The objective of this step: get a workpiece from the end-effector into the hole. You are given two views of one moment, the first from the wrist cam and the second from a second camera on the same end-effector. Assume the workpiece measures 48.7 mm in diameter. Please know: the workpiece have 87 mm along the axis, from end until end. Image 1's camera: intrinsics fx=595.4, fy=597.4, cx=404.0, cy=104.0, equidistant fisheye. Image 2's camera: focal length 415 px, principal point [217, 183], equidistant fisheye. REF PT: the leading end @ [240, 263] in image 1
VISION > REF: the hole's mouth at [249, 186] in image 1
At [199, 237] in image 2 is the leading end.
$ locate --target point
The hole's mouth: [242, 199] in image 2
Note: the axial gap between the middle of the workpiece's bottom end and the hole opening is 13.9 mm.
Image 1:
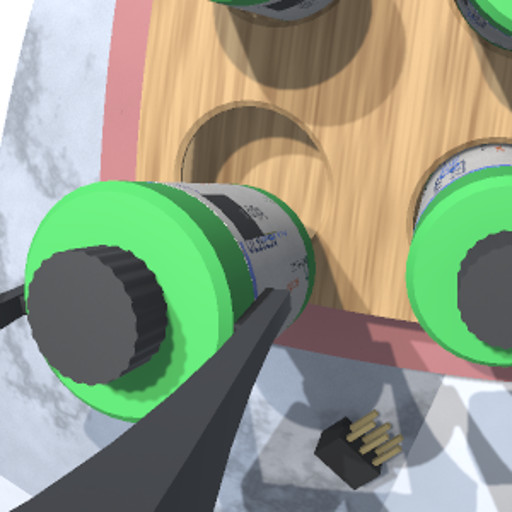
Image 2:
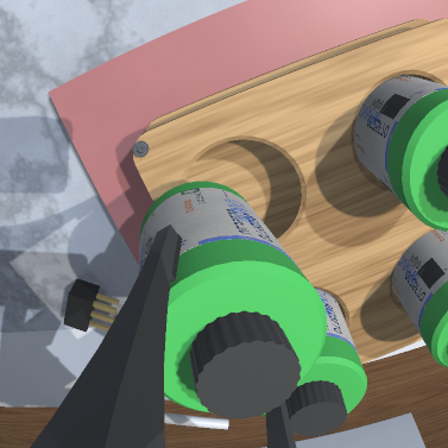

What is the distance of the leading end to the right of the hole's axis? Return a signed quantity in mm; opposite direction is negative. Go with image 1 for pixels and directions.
0.6
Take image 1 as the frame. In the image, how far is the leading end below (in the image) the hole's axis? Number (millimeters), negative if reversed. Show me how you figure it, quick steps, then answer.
Leading end at [240, 263], hole at [249, 186]
Gap along the axis ≈ 13.9 mm
Pushed straight in, it lands at [254, 250]
Its miss has a component of 63.5 px toward the bottom of the picture
Scale that way ≈ 2.98 px/mm
Offset = 63.5 / 2.98 = 21.3 mm
=> 21.3
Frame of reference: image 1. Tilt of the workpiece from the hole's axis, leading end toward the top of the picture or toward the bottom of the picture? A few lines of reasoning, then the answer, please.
Leading end at [240, 263]
50 mm back along its center line: [169, 288]
If it were straight, that would be at [168, 328]
The difference has a component of 38.8 px toward the top of the picture
At about 3.99 px/mm, that's 38.8 / 3.99 = 9.7 mm
Its tail end leans asin(9.7 / 50) = 11° that way, so its leading end points toward the bottom of the picture
=> Down
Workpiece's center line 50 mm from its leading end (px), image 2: [220, 300]
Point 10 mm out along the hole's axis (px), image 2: [243, 208]
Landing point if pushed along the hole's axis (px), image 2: [200, 222]
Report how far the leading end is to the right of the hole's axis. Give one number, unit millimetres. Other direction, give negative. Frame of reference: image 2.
-18.2
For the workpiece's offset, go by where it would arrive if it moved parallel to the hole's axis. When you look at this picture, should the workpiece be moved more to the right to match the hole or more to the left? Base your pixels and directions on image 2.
right
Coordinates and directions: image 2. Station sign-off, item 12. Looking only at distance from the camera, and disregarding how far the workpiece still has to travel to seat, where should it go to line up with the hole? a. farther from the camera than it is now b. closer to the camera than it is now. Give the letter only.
b
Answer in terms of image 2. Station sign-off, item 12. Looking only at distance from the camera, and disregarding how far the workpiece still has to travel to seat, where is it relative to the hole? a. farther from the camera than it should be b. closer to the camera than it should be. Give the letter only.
a
